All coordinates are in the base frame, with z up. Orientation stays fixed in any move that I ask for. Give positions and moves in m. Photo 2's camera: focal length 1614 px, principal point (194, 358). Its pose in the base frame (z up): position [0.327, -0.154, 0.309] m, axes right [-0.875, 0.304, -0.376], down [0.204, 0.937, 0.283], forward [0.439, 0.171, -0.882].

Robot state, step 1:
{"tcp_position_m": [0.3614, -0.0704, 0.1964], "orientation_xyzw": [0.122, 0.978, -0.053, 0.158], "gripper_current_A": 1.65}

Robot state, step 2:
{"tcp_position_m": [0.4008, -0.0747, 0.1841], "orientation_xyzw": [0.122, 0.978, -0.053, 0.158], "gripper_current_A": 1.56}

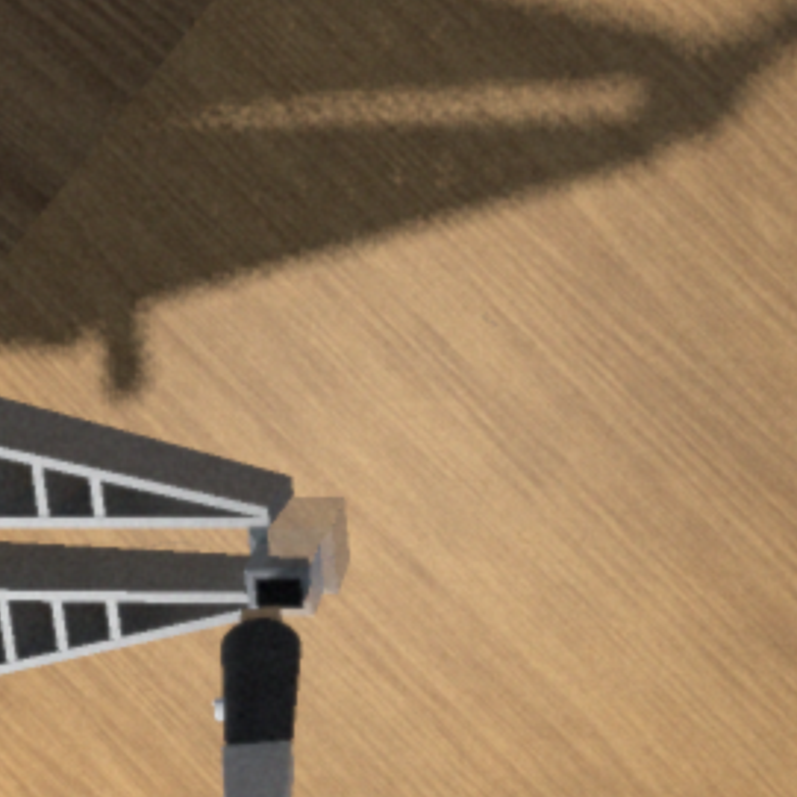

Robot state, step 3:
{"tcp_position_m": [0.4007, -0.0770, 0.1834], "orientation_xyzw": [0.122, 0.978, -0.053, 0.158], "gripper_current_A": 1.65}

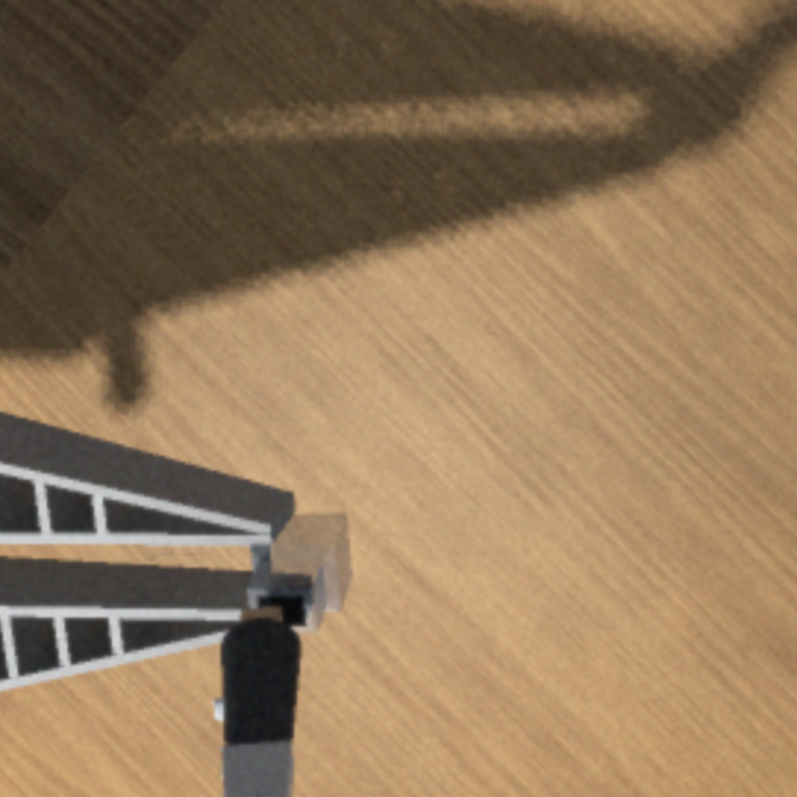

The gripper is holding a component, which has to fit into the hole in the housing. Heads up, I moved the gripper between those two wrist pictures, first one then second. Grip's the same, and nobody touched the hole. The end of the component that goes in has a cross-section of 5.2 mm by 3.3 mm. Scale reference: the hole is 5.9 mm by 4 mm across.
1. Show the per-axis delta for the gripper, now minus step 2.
[-0.0001, -0.0023, -0.0007]
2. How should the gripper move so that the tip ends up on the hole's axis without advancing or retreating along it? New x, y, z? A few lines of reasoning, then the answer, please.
Now at [0.4007, -0.0770, 0.1834]
Move by [-0.0017, 0.0010, -0.0003]
x: 0.4007 - 0.0017 = 0.3990
y: -0.0770 + 0.0010 = -0.0760
z: 0.1834 - 0.0003 = 0.1831
=> [0.3990, -0.0760, 0.1831]
